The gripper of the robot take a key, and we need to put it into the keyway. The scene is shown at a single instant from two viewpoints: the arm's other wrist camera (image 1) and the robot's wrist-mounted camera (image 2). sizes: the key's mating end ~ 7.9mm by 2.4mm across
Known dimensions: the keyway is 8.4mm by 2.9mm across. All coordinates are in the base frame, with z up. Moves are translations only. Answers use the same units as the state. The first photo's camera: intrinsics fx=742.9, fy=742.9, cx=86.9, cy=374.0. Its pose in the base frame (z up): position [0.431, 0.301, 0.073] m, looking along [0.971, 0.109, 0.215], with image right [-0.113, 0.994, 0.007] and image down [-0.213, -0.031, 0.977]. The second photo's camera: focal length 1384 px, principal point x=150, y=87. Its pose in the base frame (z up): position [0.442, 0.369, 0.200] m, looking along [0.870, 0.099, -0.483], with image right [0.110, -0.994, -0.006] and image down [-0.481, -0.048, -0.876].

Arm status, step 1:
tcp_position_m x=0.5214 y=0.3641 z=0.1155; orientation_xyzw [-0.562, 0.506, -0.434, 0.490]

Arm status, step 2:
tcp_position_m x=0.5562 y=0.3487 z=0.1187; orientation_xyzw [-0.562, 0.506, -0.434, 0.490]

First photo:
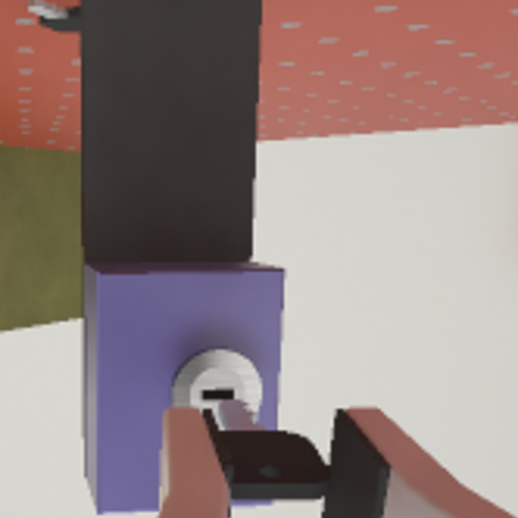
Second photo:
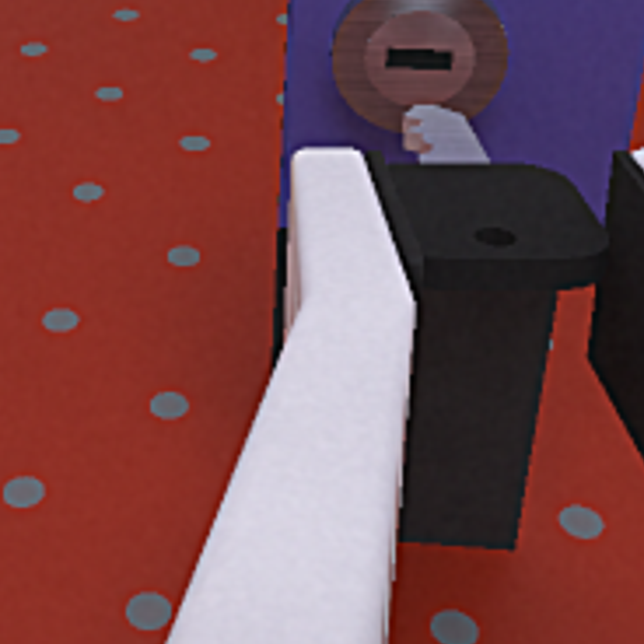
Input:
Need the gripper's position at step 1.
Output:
x=0.5214 y=0.3641 z=0.1155
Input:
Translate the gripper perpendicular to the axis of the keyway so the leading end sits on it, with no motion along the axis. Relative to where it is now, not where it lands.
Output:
x=0.0000 y=0.0000 z=0.0011
